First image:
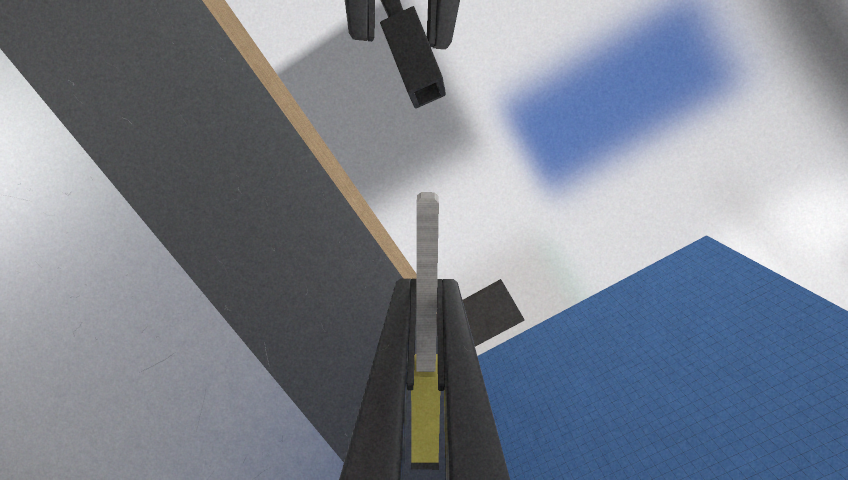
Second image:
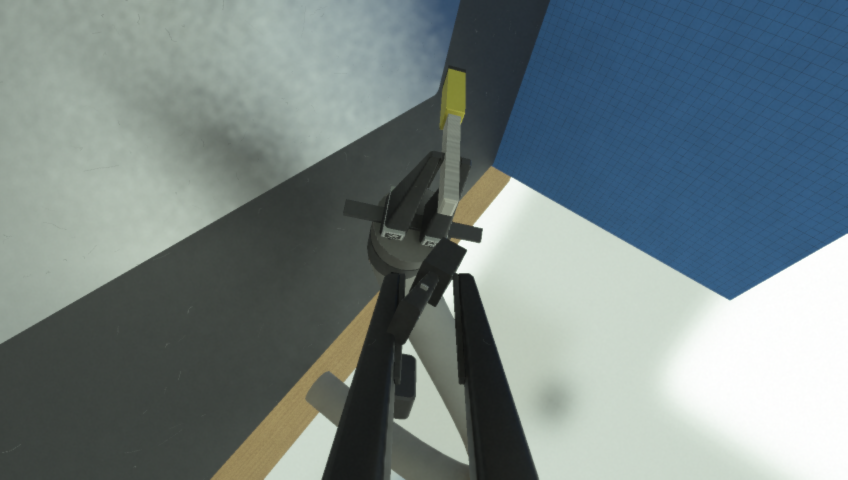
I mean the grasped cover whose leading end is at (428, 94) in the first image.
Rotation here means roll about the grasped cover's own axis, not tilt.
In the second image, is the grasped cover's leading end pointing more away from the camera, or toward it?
away
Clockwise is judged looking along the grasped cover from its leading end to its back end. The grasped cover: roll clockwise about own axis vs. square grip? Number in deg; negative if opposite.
-23
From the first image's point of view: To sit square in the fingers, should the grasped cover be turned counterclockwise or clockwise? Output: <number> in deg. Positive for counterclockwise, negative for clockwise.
-23
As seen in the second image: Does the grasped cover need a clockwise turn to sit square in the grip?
no
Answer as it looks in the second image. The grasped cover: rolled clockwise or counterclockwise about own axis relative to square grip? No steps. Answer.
clockwise
